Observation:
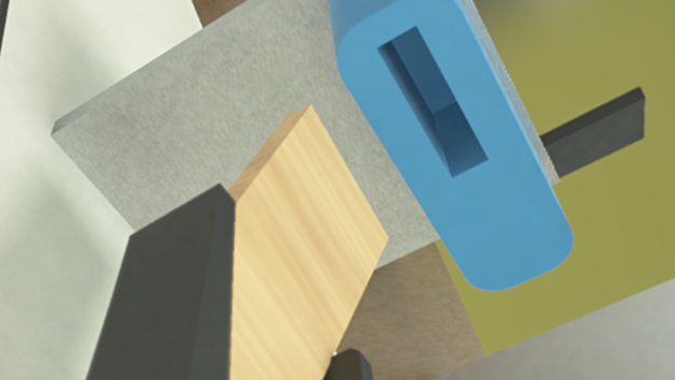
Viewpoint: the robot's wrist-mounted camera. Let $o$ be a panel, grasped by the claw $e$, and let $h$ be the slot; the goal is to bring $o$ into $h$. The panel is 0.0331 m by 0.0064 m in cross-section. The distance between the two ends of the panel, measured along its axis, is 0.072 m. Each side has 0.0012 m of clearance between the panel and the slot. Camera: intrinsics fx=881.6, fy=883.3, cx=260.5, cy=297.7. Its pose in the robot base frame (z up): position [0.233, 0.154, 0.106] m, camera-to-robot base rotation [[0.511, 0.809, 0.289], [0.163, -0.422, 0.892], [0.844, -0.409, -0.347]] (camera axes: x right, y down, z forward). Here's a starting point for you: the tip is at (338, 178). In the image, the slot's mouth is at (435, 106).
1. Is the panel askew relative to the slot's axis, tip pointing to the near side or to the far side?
far side

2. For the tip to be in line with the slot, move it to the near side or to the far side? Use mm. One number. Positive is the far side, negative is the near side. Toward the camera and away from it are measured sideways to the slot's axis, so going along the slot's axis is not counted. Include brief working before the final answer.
Tip at (338, 178), slot at (435, 106)
Gap along the axis ≈ 7.8 mm
Pushed straight in, it lands at (336, 158)
Its miss has a component of 27.7 px to the far side
Scale that way ≈ 4.15 px/mm
Offset = 27.7 / 4.15 = 6.7 mm
Answer: -6.7

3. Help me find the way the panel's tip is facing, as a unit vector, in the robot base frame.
[-0.07, 0.96, 0.28]

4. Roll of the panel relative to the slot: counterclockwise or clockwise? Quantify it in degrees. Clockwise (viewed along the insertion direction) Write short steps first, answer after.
Across its tip, its midline runs from (298, 110) to (376, 242)
Matched to the slot, that would run from (300, 109) to (374, 242)
So it's rolled about 2° counterclockwise
Answer: counterclockwise, 2 degrees

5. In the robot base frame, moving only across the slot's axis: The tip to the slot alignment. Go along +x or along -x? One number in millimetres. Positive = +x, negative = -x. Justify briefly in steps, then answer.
Move right ≈ 22.2 mm, along [0.28, 0.09, 0.96]
Move to the far side ≈ -6.7 mm, along [0.91, 0.29, -0.29]
x: 22.2 × 0.28 + -6.7 × 0.91 = 0.1 mm
Answer: 0.1

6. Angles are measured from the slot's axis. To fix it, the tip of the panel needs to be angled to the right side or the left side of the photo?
It needs to be angled to the left side.

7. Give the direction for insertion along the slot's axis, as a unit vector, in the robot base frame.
[-0.30, 0.95, 0.00]

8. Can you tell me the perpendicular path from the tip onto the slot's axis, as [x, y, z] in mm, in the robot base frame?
[0.1, 0.0, 23.2]

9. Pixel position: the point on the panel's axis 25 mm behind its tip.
(299, 241)

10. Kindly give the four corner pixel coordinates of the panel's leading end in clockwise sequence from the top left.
(286, 116), (311, 104), (388, 237), (363, 246)

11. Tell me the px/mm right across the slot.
5.0

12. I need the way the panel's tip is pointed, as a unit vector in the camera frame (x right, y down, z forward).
[0.36, -0.58, 0.74]

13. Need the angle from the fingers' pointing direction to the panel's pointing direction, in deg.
21 degrees

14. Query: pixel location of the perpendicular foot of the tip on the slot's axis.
(440, 125)
